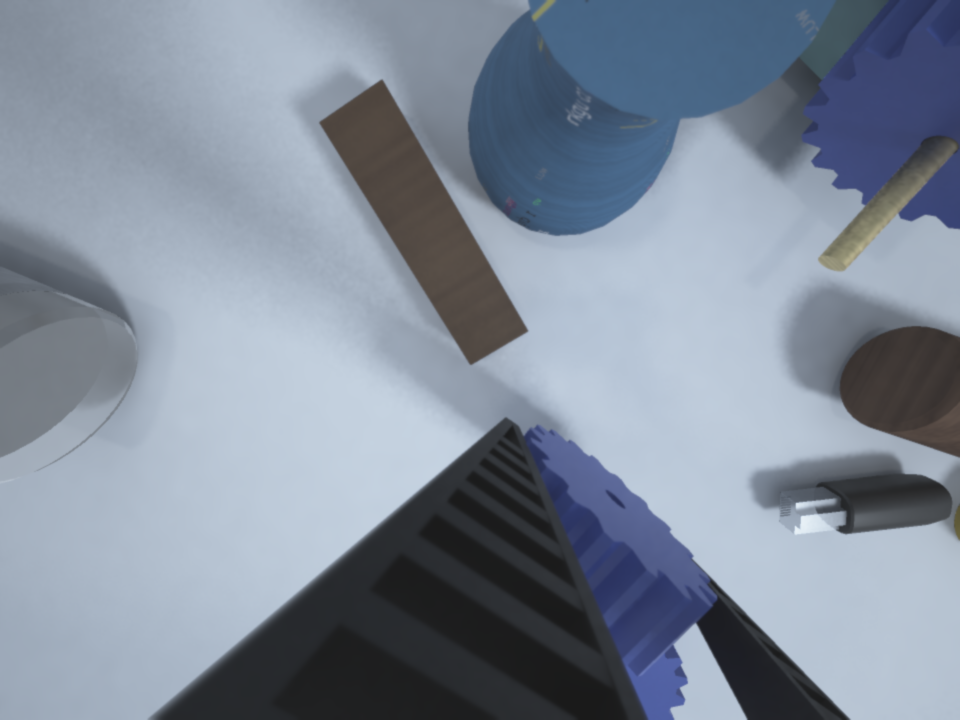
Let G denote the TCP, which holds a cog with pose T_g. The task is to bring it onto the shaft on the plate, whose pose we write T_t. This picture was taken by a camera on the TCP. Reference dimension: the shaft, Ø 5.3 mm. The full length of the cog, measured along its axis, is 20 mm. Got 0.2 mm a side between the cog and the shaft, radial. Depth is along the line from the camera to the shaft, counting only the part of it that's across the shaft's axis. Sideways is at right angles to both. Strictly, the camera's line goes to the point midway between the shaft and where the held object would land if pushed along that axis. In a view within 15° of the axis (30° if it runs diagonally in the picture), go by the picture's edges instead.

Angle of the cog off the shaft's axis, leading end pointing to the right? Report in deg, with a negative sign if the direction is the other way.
0

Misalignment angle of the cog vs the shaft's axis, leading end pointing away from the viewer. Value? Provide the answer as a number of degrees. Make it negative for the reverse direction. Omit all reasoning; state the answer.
0
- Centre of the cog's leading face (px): [615, 499]
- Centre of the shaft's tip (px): [831, 263]
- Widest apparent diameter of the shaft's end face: 30 px
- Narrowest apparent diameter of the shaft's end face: 12 px
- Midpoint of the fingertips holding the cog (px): [588, 486]
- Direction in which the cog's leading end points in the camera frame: [0.61, -0.78, -0.15]
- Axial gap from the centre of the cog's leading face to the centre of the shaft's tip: 68.3 mm
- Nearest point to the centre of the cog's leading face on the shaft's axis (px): [615, 499]
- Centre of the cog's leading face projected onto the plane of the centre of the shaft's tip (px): [831, 263]
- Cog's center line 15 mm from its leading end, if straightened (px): [574, 543]
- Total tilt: 0°
